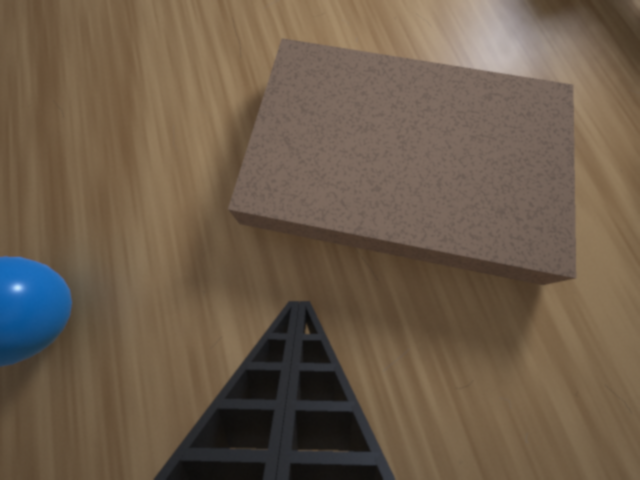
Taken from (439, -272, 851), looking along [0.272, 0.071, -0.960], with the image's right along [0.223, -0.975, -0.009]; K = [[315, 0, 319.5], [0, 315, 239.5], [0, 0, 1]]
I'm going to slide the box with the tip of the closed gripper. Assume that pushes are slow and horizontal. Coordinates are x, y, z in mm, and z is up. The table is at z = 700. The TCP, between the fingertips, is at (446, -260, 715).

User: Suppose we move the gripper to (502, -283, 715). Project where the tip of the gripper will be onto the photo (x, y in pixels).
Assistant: (376, 200)

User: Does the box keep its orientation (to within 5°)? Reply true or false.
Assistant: true
